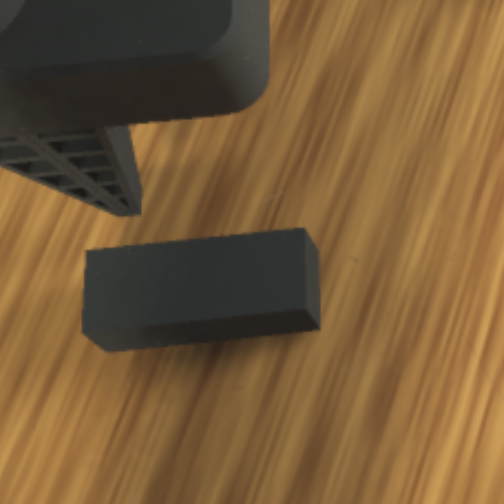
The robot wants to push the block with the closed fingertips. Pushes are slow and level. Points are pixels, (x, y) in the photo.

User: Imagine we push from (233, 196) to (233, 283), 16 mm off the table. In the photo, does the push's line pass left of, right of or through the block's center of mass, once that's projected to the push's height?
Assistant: Right of it

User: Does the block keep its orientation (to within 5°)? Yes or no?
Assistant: No
